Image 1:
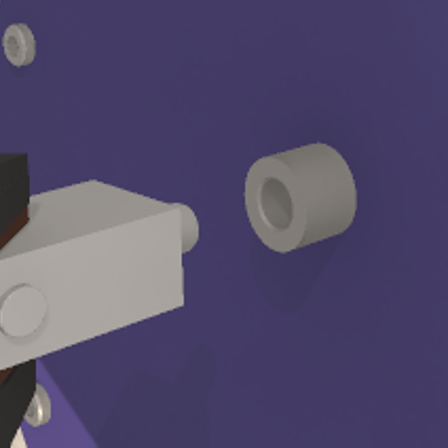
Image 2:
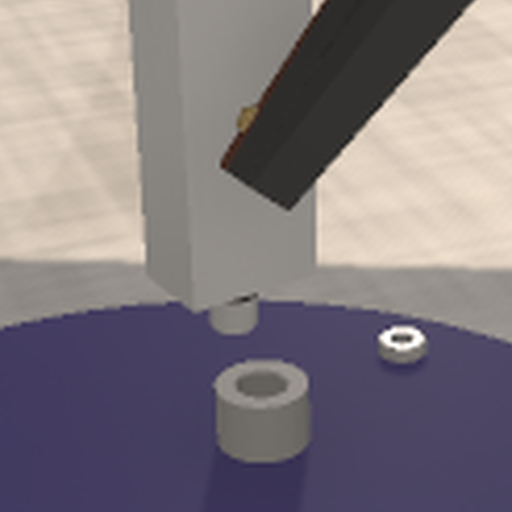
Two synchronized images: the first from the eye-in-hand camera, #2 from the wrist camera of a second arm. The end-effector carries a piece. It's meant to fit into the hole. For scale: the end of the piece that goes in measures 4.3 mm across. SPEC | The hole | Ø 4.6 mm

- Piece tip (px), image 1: [185, 225]
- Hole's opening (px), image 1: [274, 204]
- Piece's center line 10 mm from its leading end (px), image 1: [85, 256]
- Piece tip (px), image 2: [234, 324]
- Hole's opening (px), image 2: [261, 383]
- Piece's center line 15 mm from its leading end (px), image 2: [227, 172]
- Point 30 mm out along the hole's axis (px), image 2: [250, 83]
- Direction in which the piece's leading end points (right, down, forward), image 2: [0.01, 0.86, 0.51]
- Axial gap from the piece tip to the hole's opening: 8 mm
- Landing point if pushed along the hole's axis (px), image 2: [237, 396]
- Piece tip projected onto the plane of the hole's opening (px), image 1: [254, 204]

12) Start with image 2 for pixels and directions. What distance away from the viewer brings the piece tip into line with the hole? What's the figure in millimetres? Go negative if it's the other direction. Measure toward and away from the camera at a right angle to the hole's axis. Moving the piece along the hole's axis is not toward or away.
2

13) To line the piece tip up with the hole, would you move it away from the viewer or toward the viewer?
Away

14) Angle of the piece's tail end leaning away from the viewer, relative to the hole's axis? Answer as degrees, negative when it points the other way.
1

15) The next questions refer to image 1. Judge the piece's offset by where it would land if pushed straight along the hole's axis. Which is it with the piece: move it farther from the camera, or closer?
Move it closer to the camera, 3 mm.

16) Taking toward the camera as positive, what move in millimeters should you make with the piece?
3 mm
